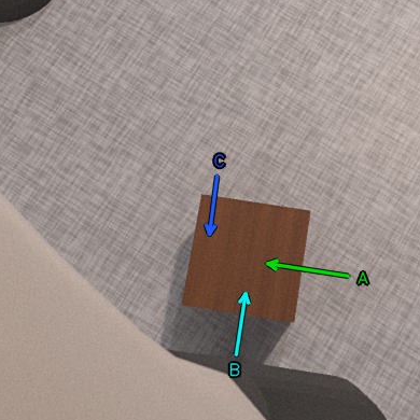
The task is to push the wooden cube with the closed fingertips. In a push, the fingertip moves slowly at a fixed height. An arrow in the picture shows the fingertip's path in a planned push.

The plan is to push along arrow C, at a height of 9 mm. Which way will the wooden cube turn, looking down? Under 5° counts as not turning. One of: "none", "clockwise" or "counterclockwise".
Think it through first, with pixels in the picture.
The push goes from (217, 176) to (209, 234).
In the picture, it goes mostly down.
The center of mass is at (249, 261).
The push's line passes left of the center of mass.
Pushing down, left of the center of mass, turns it counterclockwise.
Answer: counterclockwise
